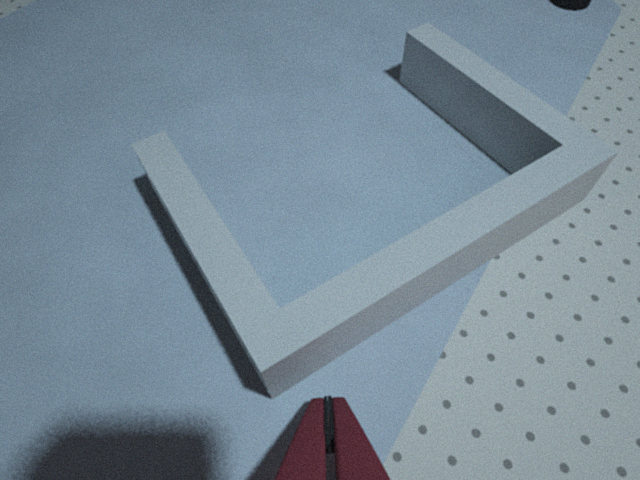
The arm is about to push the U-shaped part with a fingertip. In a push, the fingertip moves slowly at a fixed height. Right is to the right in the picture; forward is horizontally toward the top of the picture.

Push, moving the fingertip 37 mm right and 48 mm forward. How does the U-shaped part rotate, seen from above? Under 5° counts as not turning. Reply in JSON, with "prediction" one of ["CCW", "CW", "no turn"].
{"prediction": "no turn"}

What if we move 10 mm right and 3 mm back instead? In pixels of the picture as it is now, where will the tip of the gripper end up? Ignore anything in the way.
(357, 412)
